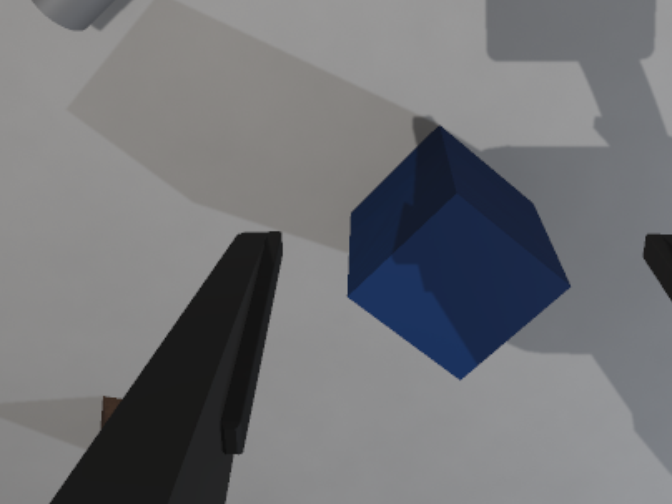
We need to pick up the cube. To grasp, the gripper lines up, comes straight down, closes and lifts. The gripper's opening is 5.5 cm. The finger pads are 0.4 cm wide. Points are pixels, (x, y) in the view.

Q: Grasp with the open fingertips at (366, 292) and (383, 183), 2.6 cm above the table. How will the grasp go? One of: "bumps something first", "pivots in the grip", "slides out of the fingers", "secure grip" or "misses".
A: slides out of the fingers
